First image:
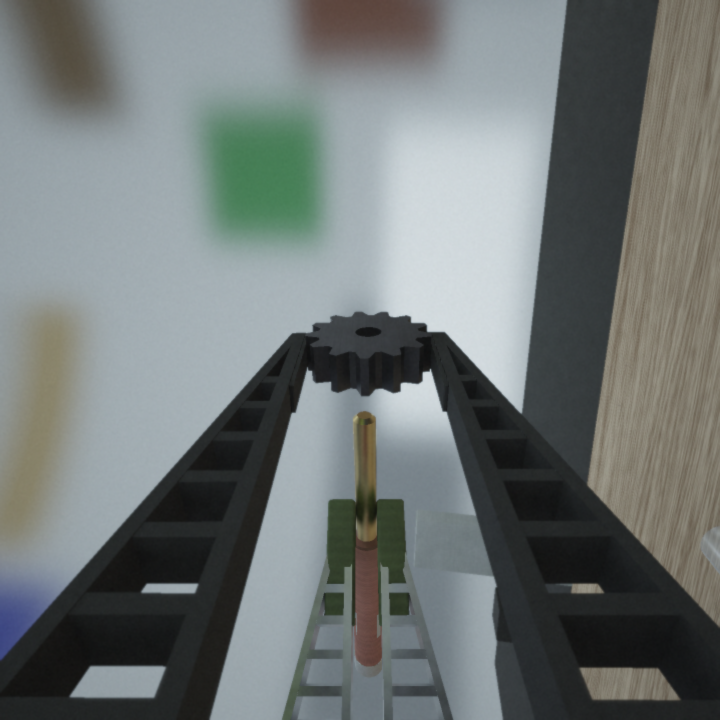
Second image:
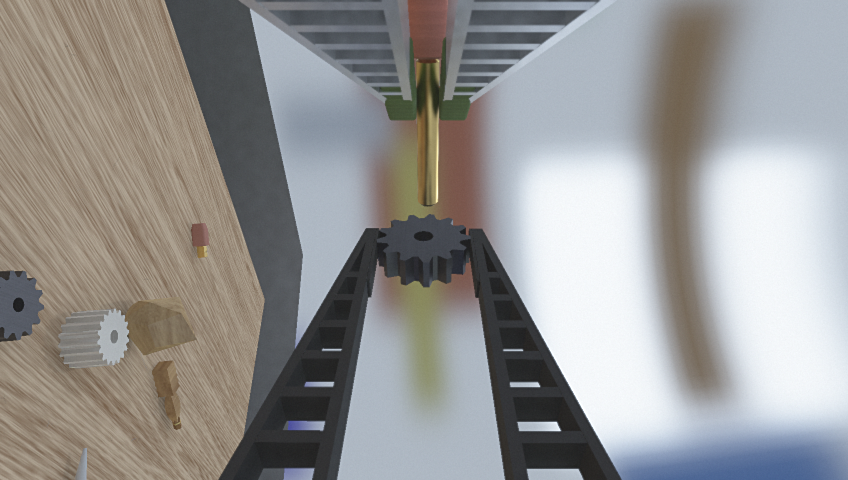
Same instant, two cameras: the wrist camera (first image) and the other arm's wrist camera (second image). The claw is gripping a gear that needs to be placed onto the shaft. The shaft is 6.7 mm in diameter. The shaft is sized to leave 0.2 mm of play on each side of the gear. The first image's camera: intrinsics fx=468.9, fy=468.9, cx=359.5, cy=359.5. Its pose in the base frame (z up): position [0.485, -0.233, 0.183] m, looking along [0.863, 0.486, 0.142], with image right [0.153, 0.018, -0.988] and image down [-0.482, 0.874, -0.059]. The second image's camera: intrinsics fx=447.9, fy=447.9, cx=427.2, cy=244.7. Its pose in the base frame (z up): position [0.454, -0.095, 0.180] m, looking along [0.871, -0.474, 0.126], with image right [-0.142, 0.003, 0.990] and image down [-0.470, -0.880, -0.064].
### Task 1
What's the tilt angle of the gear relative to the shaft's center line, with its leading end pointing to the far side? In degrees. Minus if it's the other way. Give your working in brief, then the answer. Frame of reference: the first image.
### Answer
Leading end at (369, 366)
10 mm back along its center line: (368, 332)
If it were straight, that would be at (368, 332)
The difference has a component of 0.1 px to the near side
At about 1.38 px/mm, that's 0.1 / 1.38 = 0.1 mm
Its back end leans asin(0.1 / 10) = 1° that way, so its leading end points to the far side
Answer: 1

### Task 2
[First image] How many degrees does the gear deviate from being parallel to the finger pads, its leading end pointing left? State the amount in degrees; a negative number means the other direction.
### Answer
-1

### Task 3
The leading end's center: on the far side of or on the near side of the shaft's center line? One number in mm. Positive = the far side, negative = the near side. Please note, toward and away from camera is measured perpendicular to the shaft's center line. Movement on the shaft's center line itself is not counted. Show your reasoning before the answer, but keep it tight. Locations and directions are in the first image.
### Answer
The first image: leading end at (369, 366), shaft at (364, 414)
The second image: leading end at (423, 236), shaft at (427, 203)
Let g be the gap along the axis, d the offset away from the first image's camera, and s the offset to the right in the first image
s ≈ 1.5 mm
In the first image it looks 13.4 mm out along the axis: 0.85 g + 0.53 d = 13.4
In the second image it looks 11.5 mm out along the axis: 0.89 g - 0.46 d = 11.5
Solving: g = 14.2 mm, d = 2.5 mm
Answer: 2.5
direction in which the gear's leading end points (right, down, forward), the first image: [0.03, 0.90, 0.43]
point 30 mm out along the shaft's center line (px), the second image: (427, 275)
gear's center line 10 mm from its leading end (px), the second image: (423, 259)
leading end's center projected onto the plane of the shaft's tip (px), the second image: (423, 200)
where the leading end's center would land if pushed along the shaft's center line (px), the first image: (369, 410)

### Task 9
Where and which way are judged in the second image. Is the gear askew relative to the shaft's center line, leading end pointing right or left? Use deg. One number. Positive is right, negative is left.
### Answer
0

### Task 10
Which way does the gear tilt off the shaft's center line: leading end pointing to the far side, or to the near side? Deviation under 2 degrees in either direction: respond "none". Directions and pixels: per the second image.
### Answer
none
